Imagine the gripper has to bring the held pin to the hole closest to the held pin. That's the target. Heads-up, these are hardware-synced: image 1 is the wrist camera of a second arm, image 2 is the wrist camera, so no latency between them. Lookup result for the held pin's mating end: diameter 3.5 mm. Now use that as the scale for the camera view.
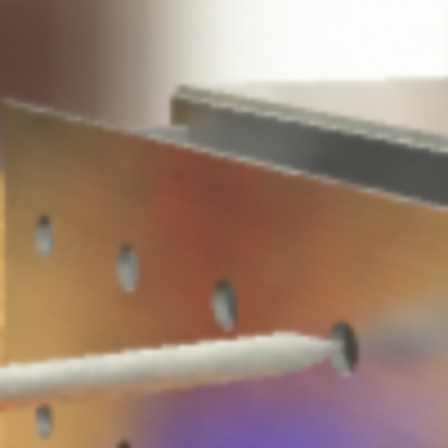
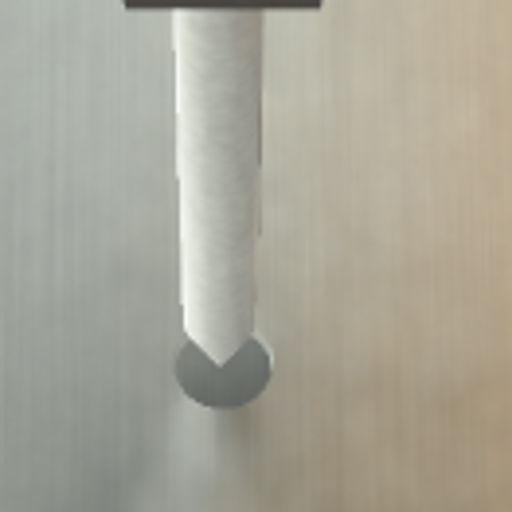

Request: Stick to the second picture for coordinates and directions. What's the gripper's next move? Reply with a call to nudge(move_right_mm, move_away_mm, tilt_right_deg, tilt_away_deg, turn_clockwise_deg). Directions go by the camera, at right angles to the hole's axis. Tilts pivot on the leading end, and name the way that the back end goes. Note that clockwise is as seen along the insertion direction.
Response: nudge(0.2, 0.0, 0, 0, 0)
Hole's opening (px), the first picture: (343,348)
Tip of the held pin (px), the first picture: (342,346)
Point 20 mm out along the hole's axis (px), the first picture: (141,372)
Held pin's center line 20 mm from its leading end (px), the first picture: (141,371)
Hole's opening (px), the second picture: (223,362)
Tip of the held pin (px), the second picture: (219,360)
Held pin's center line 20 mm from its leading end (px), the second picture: (219,183)
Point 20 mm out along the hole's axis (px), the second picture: (221,188)
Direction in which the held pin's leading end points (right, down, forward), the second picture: [-0.05, 0.30, 0.95]
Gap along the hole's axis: 0 mm
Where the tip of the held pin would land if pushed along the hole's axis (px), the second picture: (219,361)
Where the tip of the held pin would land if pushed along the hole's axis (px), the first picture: (343,346)
